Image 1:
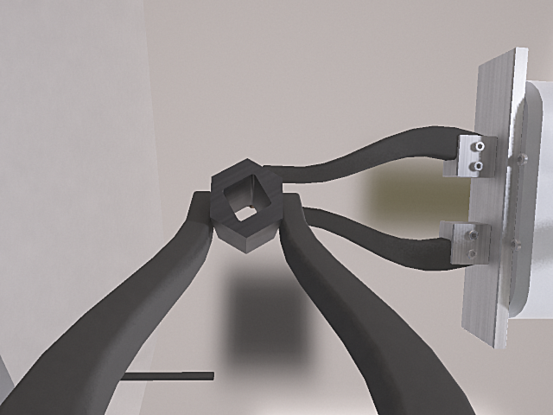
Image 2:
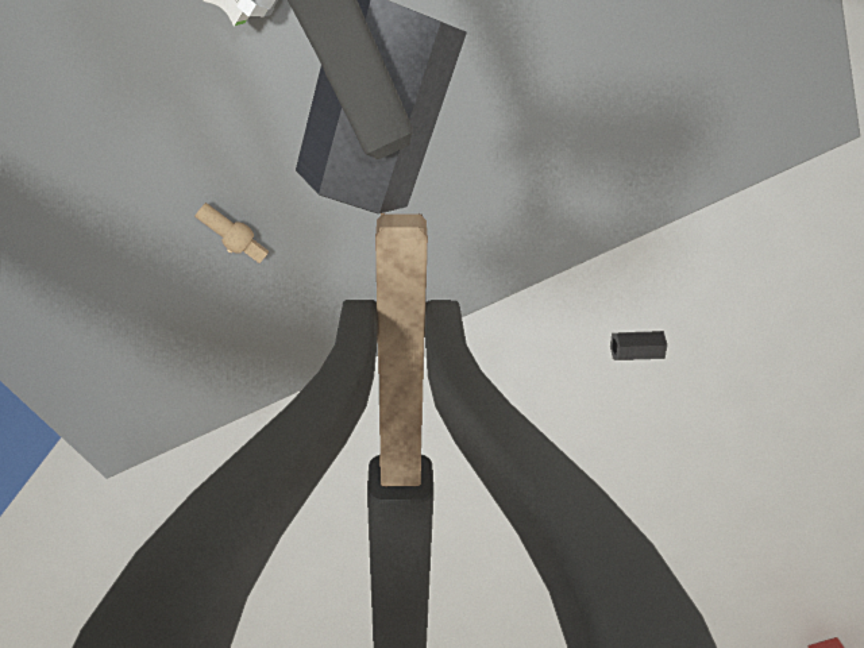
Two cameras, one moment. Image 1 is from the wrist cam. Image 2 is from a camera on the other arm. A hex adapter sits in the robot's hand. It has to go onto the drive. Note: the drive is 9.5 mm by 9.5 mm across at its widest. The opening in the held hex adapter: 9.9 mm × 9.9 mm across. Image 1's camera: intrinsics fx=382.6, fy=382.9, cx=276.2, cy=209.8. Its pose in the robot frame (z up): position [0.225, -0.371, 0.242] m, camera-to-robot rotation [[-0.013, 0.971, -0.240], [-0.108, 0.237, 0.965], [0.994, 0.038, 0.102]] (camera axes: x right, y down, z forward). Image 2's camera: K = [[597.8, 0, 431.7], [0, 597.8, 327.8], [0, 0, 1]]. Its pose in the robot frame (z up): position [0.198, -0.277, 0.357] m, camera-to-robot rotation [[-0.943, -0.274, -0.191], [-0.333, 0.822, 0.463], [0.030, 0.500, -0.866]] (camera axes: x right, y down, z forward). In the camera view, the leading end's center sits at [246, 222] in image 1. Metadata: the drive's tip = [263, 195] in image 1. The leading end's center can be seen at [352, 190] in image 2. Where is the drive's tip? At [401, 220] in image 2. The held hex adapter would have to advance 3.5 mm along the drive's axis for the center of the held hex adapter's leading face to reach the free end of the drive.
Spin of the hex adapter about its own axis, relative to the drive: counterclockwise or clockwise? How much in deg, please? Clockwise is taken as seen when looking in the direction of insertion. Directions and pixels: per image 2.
counterclockwise, 30°
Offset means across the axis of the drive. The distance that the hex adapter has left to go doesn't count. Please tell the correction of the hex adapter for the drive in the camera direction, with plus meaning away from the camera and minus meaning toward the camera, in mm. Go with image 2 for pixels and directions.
-6.5 mm
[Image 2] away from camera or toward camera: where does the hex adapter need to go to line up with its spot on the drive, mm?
toward camera, 6.5 mm
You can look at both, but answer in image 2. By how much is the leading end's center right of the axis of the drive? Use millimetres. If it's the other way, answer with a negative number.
-9.2
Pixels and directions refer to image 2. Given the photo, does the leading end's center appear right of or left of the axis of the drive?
left
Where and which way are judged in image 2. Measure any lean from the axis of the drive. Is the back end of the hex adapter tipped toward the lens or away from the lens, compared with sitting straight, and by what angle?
Away from the lens, 4°
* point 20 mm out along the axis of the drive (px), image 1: [271, 197]
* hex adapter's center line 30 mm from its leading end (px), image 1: [246, 199]
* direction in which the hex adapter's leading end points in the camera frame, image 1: [-0.08, 0.24, 0.97]
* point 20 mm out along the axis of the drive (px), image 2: [402, 108]
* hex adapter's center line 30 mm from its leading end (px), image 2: [401, 23]
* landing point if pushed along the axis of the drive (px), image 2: [352, 207]
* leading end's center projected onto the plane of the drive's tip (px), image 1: [245, 221]
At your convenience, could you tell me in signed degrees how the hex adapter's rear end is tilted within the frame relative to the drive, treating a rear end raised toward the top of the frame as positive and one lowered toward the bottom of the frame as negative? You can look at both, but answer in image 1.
+18°
